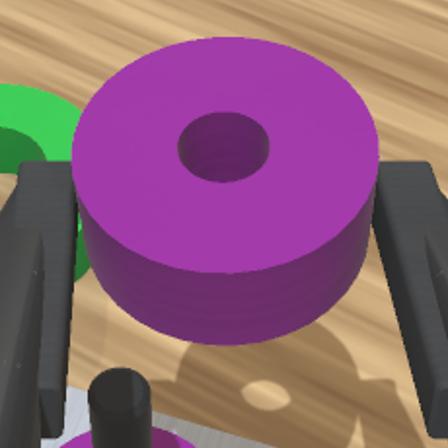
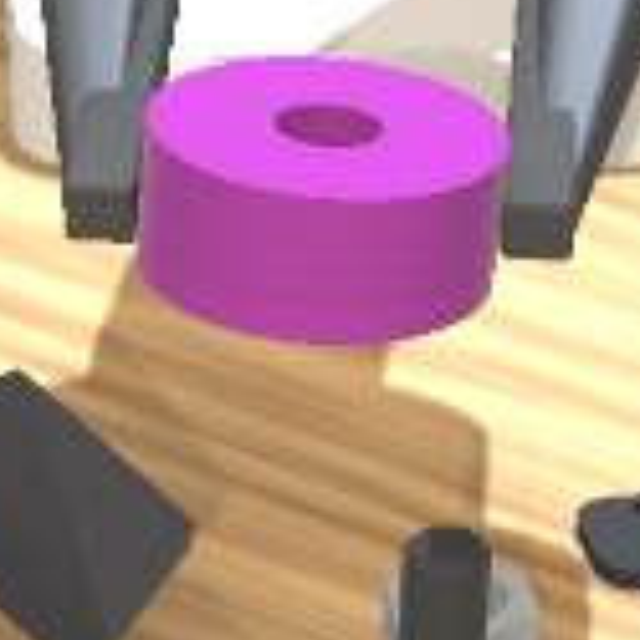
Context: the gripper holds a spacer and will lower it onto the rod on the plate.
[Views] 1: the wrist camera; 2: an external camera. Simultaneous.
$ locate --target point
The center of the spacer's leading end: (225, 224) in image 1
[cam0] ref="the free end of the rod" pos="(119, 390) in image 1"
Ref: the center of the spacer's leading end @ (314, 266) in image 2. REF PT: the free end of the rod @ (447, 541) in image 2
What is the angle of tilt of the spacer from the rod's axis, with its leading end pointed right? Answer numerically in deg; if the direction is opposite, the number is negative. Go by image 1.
3
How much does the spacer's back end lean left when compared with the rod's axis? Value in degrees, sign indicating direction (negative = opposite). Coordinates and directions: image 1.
3
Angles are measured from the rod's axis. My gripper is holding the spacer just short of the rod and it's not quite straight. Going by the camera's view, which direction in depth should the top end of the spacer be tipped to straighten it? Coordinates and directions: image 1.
Away from the camera
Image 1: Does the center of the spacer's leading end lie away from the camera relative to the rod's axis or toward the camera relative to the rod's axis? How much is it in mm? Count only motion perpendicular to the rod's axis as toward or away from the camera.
Away, 5 mm
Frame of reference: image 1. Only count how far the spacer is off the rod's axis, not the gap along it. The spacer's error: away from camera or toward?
Away from the camera.
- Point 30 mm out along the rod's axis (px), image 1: (112, 275)
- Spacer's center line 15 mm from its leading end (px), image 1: (223, 153)
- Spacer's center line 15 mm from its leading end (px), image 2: (327, 136)
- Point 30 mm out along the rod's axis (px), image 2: (460, 295)
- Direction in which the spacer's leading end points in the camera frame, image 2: [-0.12, 0.96, 0.27]
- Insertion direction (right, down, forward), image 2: [-0.06, 0.95, 0.30]
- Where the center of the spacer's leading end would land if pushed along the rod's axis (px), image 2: (302, 555)
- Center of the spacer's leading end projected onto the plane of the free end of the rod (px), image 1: (218, 363)
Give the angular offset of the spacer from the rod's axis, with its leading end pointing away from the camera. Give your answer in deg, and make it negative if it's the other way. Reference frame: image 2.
-2
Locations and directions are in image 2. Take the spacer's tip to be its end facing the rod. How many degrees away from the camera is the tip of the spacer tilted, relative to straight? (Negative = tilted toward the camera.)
-2°
